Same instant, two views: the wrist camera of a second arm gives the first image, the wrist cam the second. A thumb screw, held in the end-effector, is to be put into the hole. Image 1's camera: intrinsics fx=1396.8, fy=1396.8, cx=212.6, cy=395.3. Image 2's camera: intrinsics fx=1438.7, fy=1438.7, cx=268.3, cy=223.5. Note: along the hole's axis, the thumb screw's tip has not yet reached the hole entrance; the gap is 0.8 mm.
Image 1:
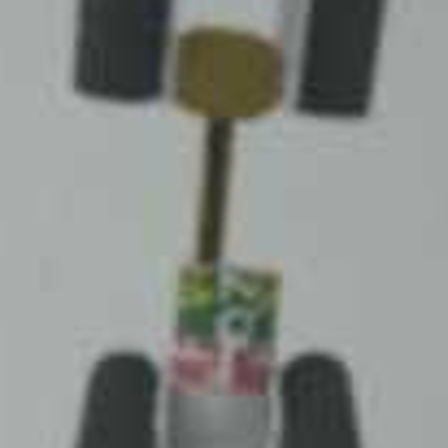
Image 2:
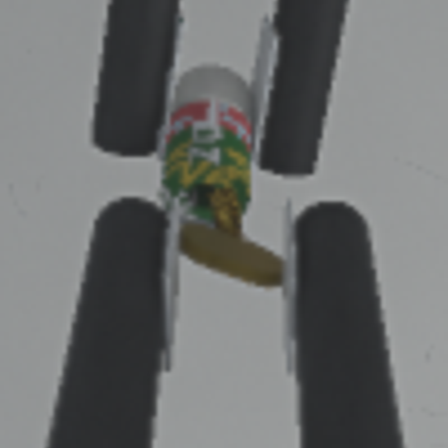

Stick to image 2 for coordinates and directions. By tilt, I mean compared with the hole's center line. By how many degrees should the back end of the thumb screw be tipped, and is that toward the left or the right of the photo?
3°, toward the left.
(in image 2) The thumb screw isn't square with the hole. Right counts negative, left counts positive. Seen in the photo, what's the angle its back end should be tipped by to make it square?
3°
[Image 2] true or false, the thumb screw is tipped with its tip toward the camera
false
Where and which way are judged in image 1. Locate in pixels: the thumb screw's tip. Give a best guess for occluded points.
(208, 260)
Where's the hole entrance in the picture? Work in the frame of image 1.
(230, 267)
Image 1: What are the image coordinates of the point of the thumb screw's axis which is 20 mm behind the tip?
(220, 115)
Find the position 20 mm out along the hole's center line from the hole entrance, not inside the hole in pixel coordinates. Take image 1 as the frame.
(241, 115)
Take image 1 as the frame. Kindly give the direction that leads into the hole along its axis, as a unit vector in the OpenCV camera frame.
[-0.08, 0.99, 0.14]
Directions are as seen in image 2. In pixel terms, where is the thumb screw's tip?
(224, 199)
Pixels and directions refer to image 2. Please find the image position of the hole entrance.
(204, 196)
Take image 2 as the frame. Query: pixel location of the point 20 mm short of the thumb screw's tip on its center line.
(230, 242)
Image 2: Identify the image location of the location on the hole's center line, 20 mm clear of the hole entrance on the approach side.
(199, 288)
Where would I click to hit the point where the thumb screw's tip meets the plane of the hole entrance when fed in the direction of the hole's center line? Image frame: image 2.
(224, 195)
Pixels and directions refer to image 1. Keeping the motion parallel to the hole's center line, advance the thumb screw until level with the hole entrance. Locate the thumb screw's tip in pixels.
(208, 266)
